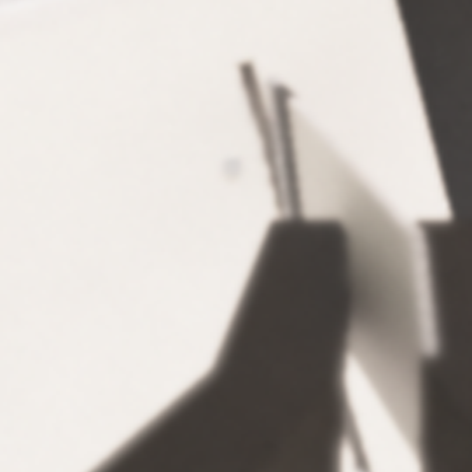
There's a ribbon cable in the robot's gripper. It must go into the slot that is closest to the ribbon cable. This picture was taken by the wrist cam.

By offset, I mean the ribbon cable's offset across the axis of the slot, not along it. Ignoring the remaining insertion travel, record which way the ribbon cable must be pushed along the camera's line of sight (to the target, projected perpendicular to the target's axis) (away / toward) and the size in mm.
Toward, 0.7 mm
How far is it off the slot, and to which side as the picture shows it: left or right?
1.2 mm to the right
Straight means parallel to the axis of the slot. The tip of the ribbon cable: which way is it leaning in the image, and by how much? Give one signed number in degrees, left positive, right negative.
10°
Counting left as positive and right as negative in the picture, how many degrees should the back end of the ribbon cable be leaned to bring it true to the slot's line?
10°
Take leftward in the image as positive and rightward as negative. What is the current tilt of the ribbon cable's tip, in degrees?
10°
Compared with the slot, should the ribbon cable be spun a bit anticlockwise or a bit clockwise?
anticlockwise
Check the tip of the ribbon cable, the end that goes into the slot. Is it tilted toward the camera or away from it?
Away from it
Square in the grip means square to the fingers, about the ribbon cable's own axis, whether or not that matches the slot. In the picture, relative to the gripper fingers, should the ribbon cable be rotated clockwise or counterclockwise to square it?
It should be rotated clockwise.
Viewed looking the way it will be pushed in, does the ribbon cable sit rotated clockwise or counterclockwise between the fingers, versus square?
counterclockwise
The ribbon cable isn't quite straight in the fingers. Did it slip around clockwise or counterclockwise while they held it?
It slipped around counterclockwise, 7 degrees.
